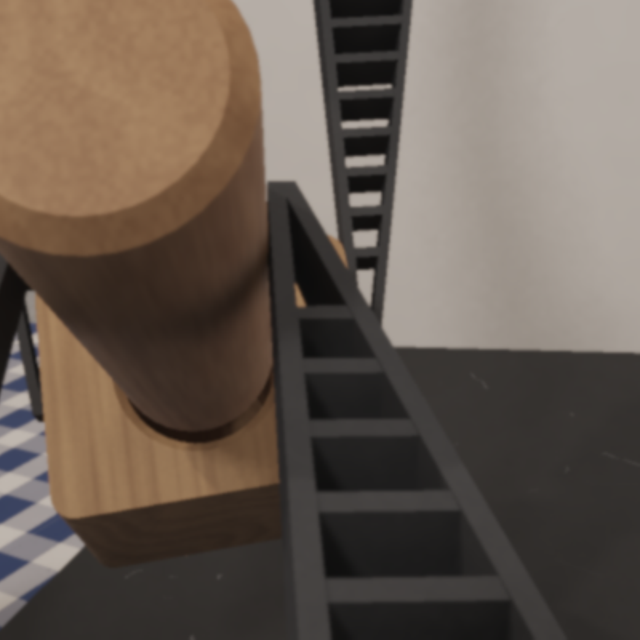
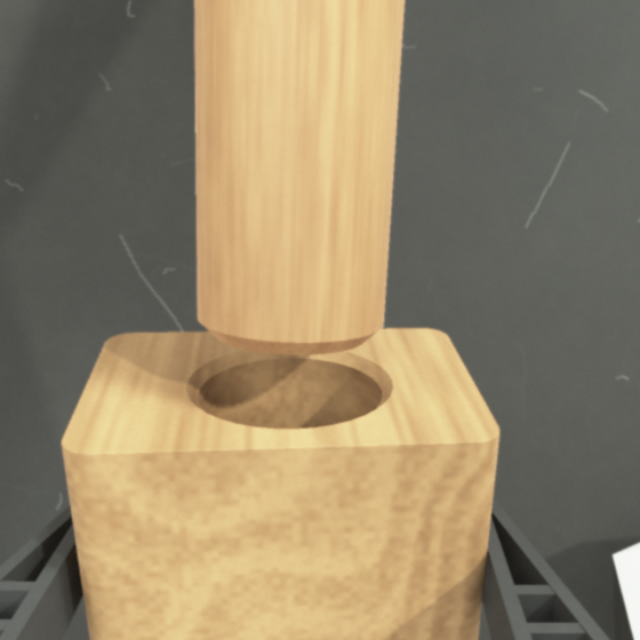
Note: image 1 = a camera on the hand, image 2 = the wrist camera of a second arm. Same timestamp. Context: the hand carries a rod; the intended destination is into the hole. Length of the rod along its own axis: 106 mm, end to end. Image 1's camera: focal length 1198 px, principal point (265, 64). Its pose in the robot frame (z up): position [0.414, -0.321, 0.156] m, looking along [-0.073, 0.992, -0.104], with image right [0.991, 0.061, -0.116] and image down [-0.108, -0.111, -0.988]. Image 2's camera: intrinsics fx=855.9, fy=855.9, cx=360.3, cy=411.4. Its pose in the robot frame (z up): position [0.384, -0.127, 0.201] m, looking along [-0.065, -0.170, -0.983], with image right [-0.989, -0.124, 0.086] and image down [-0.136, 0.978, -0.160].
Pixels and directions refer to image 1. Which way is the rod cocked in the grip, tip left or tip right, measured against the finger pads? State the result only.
Right
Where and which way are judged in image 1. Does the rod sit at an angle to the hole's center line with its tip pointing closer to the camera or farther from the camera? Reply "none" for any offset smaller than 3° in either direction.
Farther
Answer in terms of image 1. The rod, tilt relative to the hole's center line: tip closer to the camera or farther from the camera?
Farther
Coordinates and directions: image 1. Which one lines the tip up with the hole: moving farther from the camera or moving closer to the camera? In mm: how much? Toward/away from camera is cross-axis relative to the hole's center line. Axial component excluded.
Farther, 0.2 mm
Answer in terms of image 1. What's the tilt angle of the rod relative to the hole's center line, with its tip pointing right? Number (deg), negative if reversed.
2
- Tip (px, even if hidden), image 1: (195, 351)
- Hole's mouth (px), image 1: (197, 362)
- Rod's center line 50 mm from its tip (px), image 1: (164, 273)
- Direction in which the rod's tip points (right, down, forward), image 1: [0.01, 0.39, 0.92]
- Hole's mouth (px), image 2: (290, 382)
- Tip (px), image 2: (290, 334)
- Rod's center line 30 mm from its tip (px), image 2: (298, 74)
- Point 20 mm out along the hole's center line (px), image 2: (288, 225)
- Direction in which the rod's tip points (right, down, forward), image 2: [-0.05, 0.94, 0.33]
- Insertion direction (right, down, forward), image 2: [-0.02, 0.90, 0.43]
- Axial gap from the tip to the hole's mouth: 6.5 mm
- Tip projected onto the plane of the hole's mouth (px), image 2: (291, 382)
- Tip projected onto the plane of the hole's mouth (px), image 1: (197, 363)
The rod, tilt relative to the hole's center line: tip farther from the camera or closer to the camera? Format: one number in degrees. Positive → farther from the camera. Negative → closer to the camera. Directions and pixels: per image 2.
-6
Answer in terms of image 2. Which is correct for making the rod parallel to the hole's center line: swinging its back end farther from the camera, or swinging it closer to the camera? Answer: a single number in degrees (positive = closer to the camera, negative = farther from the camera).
6
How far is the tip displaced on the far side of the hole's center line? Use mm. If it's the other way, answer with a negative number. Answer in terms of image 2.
0.2
